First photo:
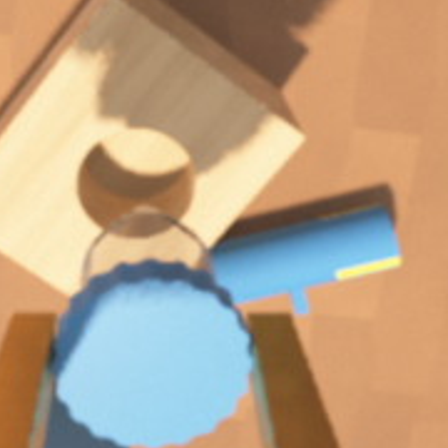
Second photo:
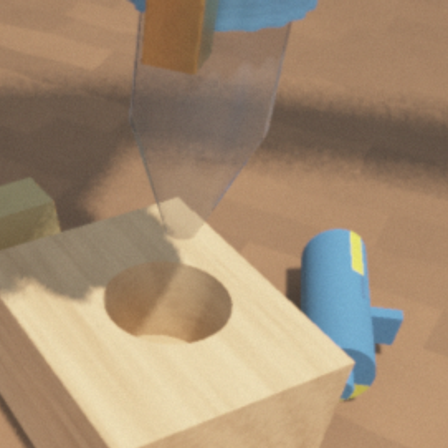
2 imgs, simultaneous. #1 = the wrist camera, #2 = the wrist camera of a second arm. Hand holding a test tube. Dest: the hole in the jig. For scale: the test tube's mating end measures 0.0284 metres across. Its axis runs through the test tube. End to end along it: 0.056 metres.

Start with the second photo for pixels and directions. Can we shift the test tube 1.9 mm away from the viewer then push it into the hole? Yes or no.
No. That move goes the wrong way. Move the test tube 1.9 mm toward the viewer. Then guide it straight in.
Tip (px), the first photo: [144, 218]
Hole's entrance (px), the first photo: [135, 185]
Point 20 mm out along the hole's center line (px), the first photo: [135, 220]
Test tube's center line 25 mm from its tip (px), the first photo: [147, 273]
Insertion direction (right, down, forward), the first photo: [-0.01, -0.29, 0.96]
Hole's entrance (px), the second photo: [167, 300]
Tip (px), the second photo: [181, 231]
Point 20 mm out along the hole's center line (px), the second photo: [178, 230]
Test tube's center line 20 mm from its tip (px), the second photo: [194, 147]
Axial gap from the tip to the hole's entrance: 18.5 mm
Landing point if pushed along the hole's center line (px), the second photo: [171, 296]
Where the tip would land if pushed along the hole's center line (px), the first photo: [143, 186]
